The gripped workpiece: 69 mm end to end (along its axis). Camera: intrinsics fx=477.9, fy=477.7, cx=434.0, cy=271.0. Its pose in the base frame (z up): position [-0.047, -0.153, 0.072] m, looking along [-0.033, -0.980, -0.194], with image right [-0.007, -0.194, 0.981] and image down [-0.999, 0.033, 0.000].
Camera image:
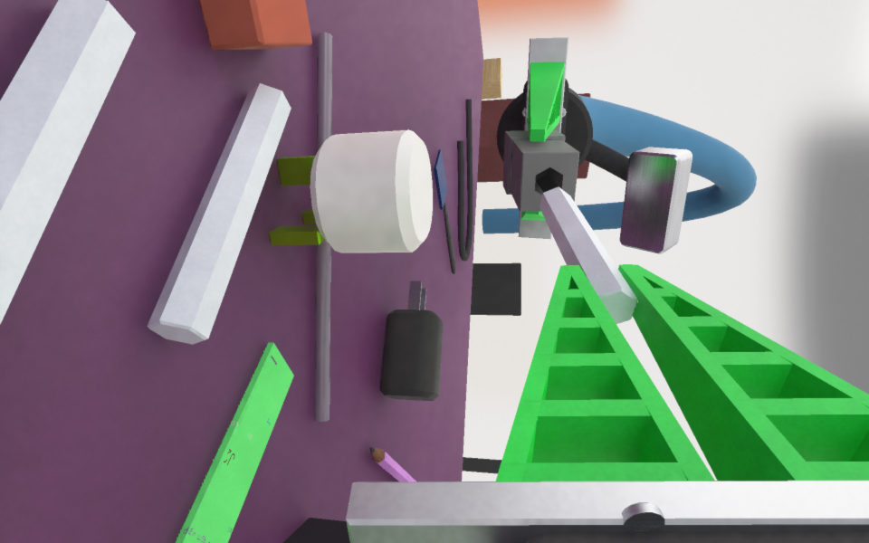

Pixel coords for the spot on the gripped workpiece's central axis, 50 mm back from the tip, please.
(592, 269)
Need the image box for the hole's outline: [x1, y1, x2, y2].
[534, 168, 563, 197]
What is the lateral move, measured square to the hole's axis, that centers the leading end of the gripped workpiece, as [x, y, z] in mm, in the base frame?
[3.8, 1.6, 0.0]
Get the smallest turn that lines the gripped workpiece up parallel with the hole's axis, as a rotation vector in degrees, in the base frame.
[-1, 1, -6]
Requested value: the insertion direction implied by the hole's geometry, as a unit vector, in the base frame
[0.37, -0.92, -0.15]
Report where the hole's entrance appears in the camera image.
(548, 182)
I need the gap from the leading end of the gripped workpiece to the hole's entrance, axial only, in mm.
11.3 mm
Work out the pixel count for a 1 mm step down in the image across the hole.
2.6
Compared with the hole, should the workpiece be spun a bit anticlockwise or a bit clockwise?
anticlockwise
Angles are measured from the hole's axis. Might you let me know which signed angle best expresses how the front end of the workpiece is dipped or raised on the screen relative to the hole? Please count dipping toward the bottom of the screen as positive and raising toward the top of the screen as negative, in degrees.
-6°
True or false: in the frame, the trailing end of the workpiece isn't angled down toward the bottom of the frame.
False
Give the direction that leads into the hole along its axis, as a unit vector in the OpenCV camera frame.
[0.03, -0.40, 0.91]
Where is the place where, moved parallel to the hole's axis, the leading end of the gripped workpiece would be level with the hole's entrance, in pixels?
(548, 193)
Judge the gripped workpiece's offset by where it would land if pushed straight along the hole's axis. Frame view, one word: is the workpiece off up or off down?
down
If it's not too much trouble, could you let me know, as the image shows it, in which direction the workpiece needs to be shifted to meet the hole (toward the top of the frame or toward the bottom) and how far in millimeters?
Toward the top of the frame, 4.1 mm
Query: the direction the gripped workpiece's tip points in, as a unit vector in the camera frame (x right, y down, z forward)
[0.01, -0.50, 0.87]
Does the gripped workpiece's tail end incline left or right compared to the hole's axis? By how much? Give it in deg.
Right, 1 deg
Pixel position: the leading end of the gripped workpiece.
(554, 201)
